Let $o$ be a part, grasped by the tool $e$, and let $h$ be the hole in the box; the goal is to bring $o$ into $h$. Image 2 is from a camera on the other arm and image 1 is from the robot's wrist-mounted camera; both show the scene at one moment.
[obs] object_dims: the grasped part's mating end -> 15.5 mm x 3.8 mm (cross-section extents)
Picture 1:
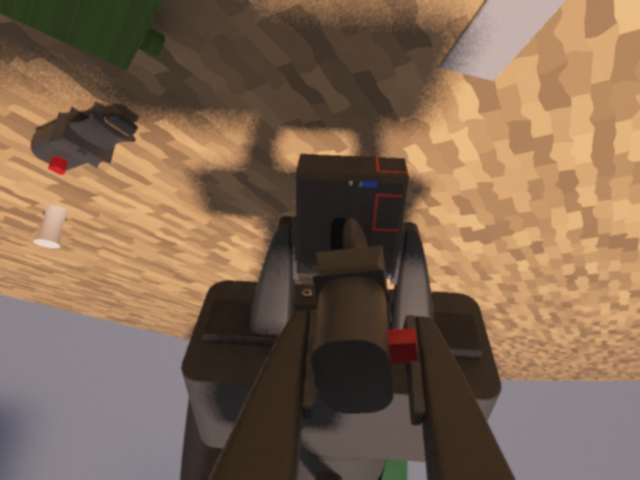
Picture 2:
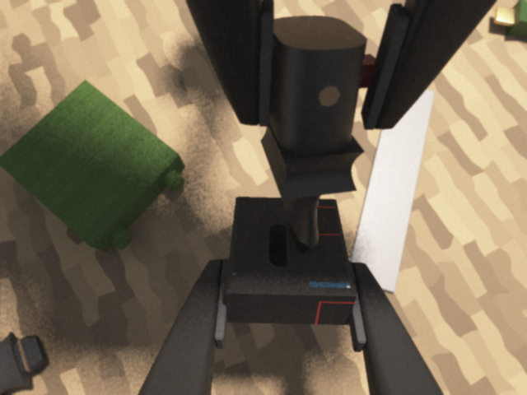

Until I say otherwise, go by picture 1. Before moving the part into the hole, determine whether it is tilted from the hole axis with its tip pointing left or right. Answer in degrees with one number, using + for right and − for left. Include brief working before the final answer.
Tip at [356, 236]
50 mm back along its center line: [354, 342]
If it were straight, that would be at [357, 345]
The difference has a component of 3.9 px left
At about 3.99 px/mm, that's 3.9 / 3.99 = 1.0 mm
Its back end leans asin(1.0 / 50) = 1° that way, so its tip points right
Final answer: +1
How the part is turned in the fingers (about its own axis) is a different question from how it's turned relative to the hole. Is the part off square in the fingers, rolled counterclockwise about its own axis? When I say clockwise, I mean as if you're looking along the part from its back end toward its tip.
yes
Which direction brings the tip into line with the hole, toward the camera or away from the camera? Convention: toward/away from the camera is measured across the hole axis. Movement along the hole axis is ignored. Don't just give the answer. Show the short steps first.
Picture 1: tip at [356, 236], hole at [339, 239]
Picture 2: tip at [298, 239], hole at [278, 244]
Let g be the gap along the axis, d the offset away from picture 1's camera, and s the offset to the right in picture 1
s ≈ 6.1 mm
In picture 1 it looks -1.3 mm out along the axis: 0.56 g + 0.83 d - 0.03 s = -1.3
In picture 2 it looks 1.8 mm out along the axis: 0.69 g - 0.72 d + 0.08 s = 1.8
Solving: g = 0.3 mm, d = -1.5 mm
Final answer: away
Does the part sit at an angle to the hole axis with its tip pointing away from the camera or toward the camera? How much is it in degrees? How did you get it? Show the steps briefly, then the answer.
If it were straight, the part would be seen about 33° from end-on
It's seen about 32° from end-on
Its back end leans 33 - 32 = 1° toward the camera, so its tip points away from the camera
Final answer: away, 1 degree
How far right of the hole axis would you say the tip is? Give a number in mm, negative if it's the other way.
+6.1
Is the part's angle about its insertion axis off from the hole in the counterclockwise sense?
Yes.
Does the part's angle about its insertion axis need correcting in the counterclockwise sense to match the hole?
No.
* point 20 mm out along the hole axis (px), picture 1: [337, 275]
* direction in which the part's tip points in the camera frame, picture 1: [0.08, -0.54, 0.84]
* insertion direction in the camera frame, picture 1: [0.06, -0.56, 0.83]
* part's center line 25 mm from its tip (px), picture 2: [303, 173]
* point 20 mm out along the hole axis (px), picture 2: [282, 193]
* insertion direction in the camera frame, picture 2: [-0.02, 0.77, 0.64]
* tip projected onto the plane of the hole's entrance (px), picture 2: [298, 240]
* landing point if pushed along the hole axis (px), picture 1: [356, 235]
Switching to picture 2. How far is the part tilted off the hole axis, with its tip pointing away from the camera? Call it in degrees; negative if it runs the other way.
-1
